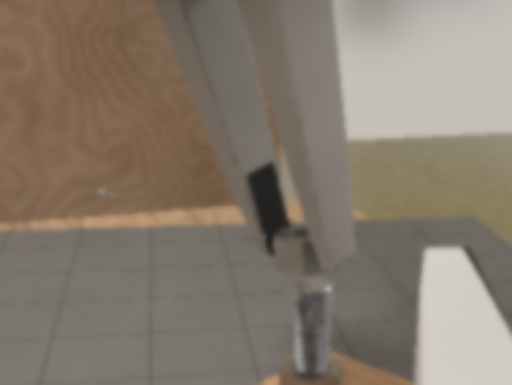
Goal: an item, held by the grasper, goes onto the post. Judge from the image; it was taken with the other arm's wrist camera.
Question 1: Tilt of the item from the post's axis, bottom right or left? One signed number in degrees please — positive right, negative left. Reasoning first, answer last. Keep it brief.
Bottom at [309, 265]
10 mm back along its center line: [308, 241]
If it were straight, that would be at [310, 241]
The difference has a component of 1.8 px left
At about 2.47 px/mm, that's 1.8 / 2.47 = 0.7 mm
Its upper end leans asin(0.7 / 10) = 4° that way, so its bottom points right
Answer: 4
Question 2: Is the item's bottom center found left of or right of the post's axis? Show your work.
Bottom at [309, 265], post at [313, 284]
Gap along the axis ≈ 8.7 mm
Pushed straight on, it lands at [309, 285]
Its miss has a component of 4.6 px left
Scale that way ≈ 2.41 px/mm
Offset = 4.6 / 2.41 = 1.9 mm
Answer: left
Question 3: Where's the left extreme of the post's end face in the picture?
[296, 283]
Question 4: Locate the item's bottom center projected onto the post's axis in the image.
[314, 264]
